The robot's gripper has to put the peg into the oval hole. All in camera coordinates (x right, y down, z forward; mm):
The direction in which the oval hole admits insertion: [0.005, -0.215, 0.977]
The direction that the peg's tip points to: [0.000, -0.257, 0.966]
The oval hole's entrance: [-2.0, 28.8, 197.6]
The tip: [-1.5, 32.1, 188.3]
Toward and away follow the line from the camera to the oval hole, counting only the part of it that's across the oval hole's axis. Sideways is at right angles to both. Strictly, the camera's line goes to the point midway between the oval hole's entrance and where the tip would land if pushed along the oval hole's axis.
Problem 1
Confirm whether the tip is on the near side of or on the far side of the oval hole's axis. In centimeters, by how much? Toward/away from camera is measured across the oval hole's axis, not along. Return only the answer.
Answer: far side, 0.1 cm
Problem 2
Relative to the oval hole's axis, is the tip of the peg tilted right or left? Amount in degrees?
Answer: 0°
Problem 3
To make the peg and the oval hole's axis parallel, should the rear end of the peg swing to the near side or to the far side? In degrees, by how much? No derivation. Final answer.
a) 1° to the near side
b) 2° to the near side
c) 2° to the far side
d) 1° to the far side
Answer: b
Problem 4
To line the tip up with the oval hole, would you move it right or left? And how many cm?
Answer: left, 0.1 cm
